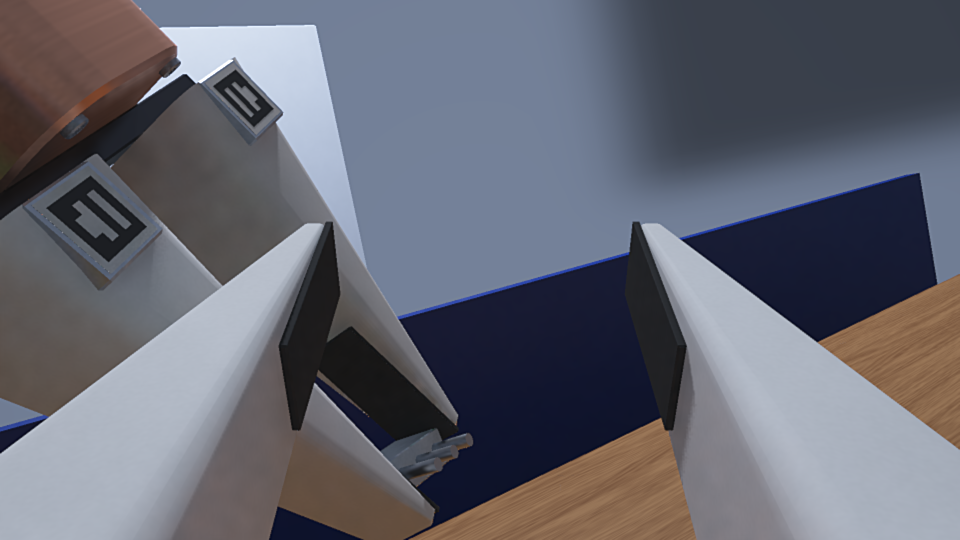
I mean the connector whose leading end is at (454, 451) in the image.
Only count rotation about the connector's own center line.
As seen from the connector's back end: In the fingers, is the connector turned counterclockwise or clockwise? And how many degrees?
26° counterclockwise

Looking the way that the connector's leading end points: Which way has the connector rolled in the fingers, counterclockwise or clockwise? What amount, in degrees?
26° counterclockwise

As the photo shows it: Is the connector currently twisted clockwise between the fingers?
yes

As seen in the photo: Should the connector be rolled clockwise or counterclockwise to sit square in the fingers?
counterclockwise
